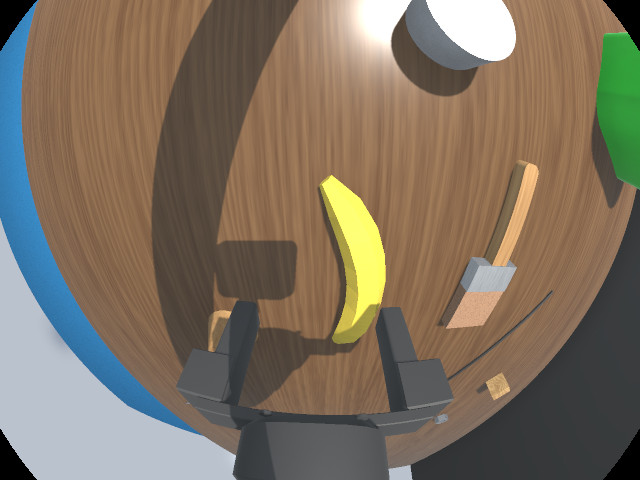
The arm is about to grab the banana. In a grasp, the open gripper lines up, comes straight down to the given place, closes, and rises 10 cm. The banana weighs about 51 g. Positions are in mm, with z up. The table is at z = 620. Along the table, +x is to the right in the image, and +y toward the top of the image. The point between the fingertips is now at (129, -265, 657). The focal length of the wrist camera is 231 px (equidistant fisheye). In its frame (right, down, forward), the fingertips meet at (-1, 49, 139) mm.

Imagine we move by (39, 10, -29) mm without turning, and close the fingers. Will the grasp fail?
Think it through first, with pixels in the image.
Open fingertips: (320, 277) and (423, 278)
Their height above the table: 8 mm
Way in: clear.
The fingers overlap it by 15 mm from their tips.
Width at the pads: 28 mm
Once gripped, the pads press on it head-on.
Weight: about 51 g
Center of mass: (358, 283), 5 mm horizontally from the middle of where it's gripped
The pads can hold that.
Answer: No

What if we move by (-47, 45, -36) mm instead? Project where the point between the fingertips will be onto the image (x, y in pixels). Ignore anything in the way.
(250, 226)

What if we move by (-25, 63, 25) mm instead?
(250, 249)

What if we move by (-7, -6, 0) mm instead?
(307, 323)

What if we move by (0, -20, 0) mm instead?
(318, 337)

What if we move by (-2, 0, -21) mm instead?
(315, 295)
